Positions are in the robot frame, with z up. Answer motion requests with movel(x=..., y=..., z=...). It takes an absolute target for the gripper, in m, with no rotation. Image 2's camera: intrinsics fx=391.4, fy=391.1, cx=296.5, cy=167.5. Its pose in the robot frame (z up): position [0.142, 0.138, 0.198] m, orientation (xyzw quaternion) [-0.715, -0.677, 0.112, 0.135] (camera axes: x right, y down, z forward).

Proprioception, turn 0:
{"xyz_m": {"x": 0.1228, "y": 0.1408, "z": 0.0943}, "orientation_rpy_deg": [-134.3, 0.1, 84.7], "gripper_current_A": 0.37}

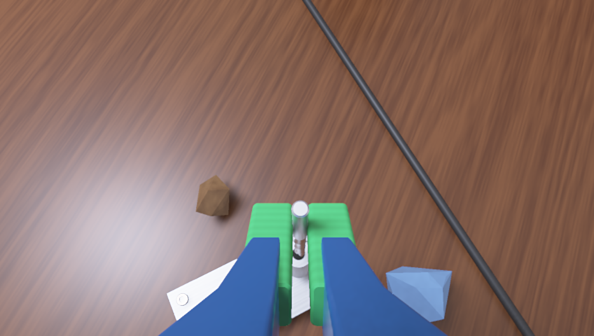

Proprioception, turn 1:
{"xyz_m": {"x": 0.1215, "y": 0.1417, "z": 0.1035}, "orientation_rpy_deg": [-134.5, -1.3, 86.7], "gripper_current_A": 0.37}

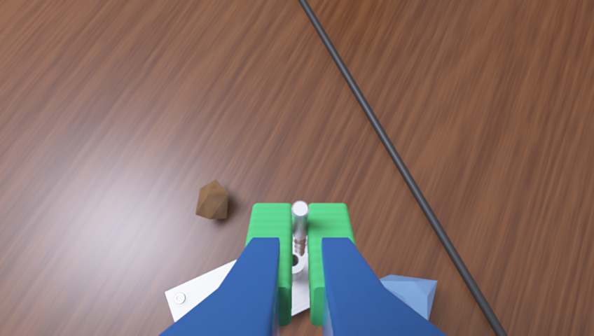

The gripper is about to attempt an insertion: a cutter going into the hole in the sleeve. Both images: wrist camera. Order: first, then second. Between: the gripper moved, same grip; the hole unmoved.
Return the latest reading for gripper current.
0.37 A
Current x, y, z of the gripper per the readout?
{"x": 0.1215, "y": 0.1417, "z": 0.1035}
